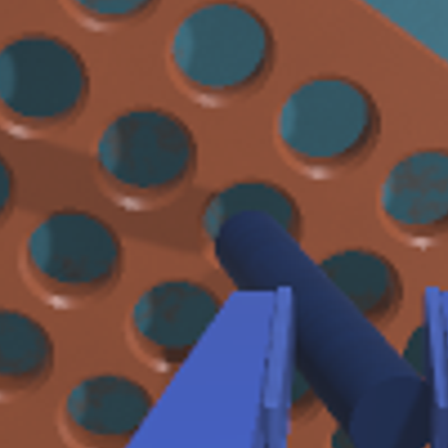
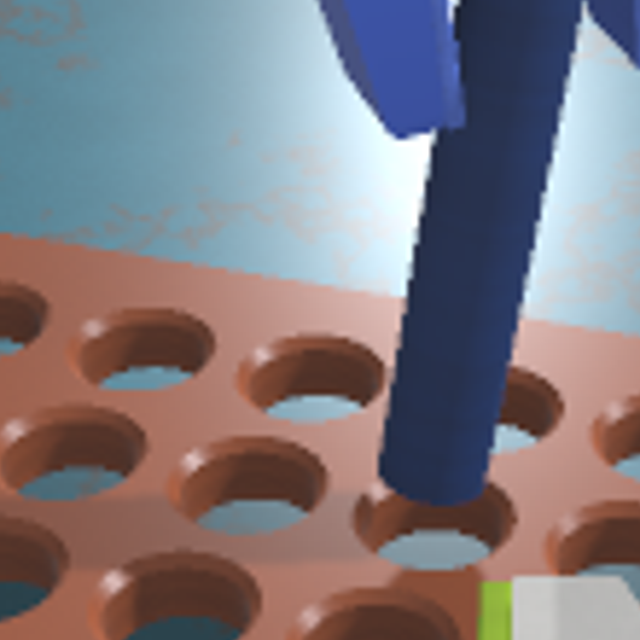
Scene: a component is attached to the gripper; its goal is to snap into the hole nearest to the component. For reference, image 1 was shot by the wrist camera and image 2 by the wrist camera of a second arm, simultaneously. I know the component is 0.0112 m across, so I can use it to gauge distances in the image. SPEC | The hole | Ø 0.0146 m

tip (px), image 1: (249,244)
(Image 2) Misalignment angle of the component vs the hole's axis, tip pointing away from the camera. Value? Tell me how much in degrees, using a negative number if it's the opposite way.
-5
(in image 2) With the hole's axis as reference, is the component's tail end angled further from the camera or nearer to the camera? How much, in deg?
5° further
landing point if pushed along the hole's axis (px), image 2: (432,520)
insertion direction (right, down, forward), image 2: [-0.02, 0.75, 0.67]
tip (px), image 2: (431,475)
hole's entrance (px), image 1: (249,228)
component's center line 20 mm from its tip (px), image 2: (464,301)
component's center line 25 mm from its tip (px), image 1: (295,299)
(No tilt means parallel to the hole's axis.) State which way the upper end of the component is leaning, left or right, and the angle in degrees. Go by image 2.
Right, 10 degrees
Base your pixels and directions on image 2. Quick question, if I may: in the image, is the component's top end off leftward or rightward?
It is off 10° rightward.
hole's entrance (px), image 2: (434,517)
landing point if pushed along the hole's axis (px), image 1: (247,231)
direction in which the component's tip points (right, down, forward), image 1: [-0.32, -0.30, 0.90]
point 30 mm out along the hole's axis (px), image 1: (263,302)
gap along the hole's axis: 5.9 mm
